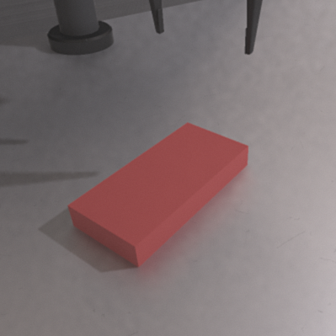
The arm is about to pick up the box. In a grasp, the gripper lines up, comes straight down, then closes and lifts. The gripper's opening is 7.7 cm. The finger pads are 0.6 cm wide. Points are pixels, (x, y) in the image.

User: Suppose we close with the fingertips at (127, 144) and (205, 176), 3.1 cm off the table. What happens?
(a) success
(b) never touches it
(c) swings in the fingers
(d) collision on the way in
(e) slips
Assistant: b
